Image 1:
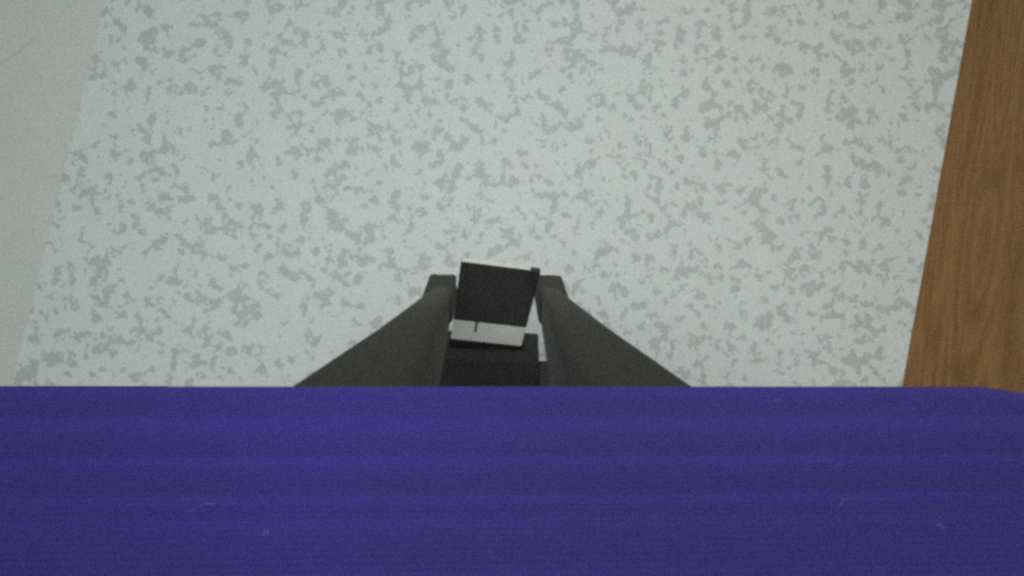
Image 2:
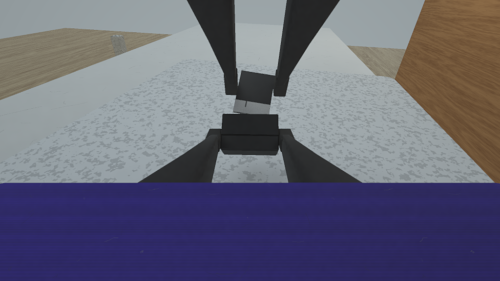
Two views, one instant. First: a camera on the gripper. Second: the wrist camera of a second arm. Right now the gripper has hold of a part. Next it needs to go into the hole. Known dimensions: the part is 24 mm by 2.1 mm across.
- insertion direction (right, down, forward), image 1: [-0.03, 0.78, 0.62]
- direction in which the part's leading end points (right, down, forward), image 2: [-0.17, 0.94, -0.29]
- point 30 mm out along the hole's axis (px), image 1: [485, 275]
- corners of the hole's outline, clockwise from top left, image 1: [450, 340], [523, 342], [523, 350], [448, 347]
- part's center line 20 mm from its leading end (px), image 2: [255, 88]
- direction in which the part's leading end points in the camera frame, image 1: [-0.17, 0.78, 0.61]
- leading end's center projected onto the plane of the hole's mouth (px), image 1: [486, 345]
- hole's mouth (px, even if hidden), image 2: [250, 117]
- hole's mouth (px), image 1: [486, 345]
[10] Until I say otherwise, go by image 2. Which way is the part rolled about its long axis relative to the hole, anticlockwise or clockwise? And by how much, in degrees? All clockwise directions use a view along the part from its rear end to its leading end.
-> 3 degrees anticlockwise
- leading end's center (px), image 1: [486, 340]
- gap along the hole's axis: 2.1 mm
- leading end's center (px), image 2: [250, 114]
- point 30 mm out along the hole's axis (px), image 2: [251, 77]
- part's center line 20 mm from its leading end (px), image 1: [495, 295]
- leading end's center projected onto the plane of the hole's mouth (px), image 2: [250, 117]
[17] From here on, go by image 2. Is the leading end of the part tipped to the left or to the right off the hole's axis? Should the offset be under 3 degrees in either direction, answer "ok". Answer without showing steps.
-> left
